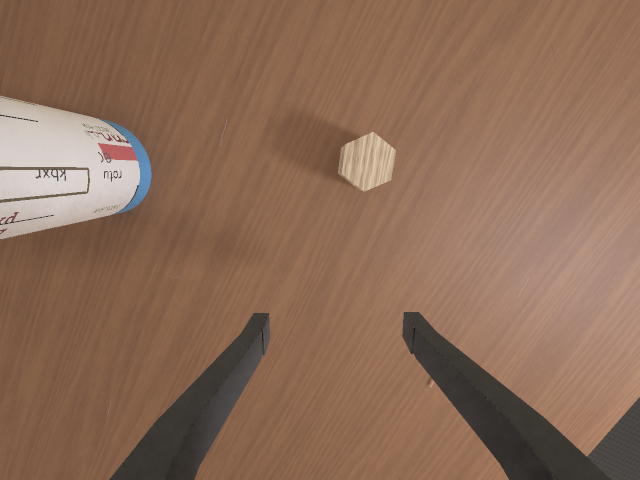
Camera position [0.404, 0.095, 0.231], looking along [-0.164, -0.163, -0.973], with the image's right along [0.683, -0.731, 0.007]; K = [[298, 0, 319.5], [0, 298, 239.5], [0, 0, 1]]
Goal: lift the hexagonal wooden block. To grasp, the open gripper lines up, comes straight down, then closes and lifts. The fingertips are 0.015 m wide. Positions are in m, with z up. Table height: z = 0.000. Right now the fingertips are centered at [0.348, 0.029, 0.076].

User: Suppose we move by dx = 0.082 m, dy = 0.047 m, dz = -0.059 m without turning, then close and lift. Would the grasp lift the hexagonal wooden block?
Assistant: Yes

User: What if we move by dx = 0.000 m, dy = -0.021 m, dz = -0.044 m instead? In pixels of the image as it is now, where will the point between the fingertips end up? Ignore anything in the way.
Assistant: [353, 311]

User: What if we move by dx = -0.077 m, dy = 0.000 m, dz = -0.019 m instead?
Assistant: [255, 386]
